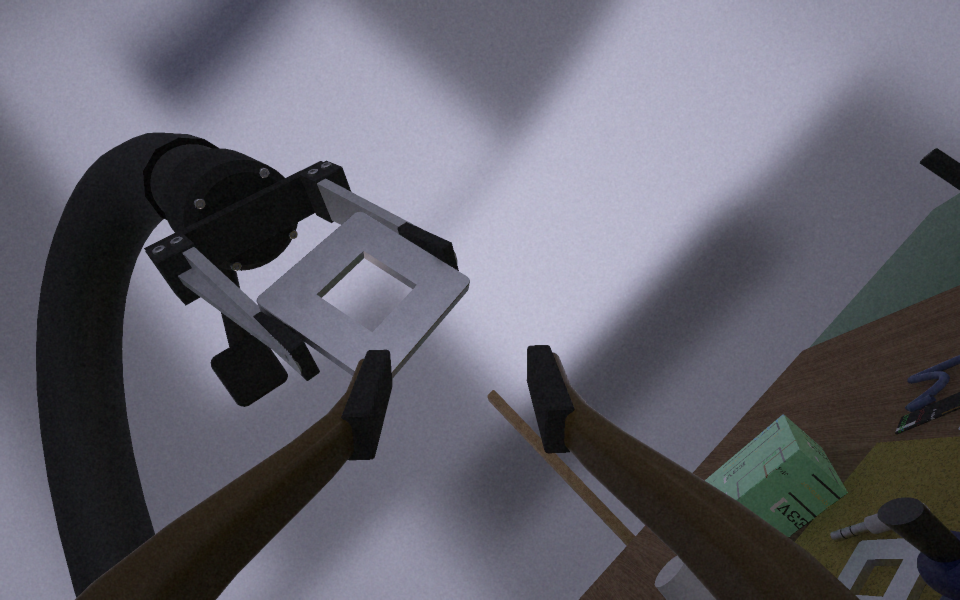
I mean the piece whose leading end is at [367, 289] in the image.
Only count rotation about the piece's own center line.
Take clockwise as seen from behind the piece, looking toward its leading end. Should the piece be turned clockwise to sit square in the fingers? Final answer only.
no
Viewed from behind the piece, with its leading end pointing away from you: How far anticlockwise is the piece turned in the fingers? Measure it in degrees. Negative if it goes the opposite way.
-12
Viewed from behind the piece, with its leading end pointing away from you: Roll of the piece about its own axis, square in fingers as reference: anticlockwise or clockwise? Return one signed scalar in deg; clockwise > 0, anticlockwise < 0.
12
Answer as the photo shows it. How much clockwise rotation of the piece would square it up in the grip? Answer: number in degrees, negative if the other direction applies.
12
